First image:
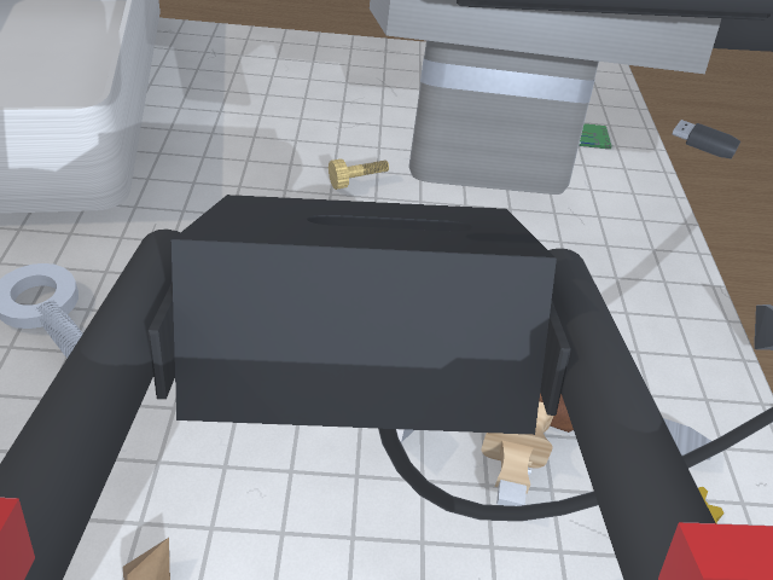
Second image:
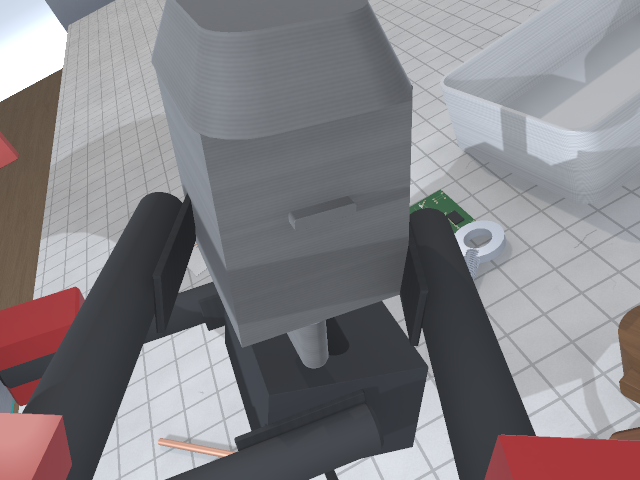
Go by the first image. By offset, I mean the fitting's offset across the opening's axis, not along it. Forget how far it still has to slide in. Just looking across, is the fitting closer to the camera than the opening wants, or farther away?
closer
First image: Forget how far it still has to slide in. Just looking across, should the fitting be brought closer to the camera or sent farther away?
farther away
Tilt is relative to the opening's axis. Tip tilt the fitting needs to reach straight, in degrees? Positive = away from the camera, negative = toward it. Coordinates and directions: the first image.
-9°
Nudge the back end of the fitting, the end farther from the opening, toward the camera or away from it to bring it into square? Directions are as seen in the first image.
Away from it
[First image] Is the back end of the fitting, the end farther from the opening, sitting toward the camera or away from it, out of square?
Toward the camera
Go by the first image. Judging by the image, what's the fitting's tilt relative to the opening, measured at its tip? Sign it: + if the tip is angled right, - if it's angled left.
-5°
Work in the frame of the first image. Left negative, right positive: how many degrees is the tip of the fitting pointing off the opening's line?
-5°
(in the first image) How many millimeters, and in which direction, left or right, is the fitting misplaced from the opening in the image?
16.4 mm, right
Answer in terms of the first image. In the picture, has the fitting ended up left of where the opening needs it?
No
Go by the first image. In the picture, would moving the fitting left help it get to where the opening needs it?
Yes
